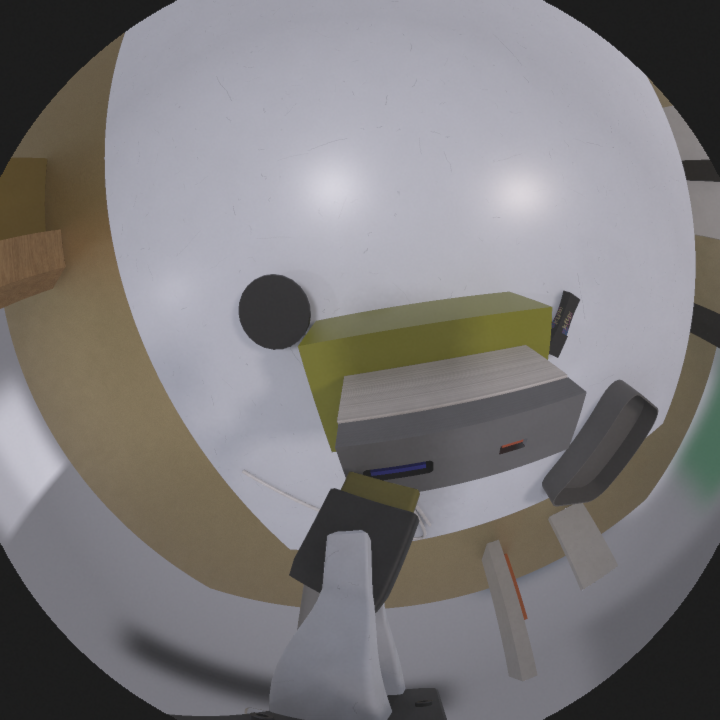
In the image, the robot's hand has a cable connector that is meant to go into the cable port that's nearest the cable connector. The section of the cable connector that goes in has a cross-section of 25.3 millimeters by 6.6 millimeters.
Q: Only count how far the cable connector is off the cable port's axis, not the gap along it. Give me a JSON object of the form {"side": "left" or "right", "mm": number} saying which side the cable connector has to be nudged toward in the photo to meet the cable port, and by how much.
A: {"side": "right", "mm": 5.6}

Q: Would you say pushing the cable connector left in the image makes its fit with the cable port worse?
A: Yes

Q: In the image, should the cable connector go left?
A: No

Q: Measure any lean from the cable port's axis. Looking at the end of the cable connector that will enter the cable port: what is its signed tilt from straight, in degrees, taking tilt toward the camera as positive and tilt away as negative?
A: 20°

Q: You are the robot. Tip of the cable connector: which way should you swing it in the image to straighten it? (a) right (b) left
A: b

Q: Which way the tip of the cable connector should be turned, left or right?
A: It should be turned to the left.

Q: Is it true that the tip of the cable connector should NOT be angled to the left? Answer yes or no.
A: no

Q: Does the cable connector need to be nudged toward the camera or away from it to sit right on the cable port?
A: Away from it

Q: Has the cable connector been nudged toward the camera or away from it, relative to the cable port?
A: Toward it

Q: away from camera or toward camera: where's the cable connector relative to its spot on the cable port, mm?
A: toward camera, 3.0 mm
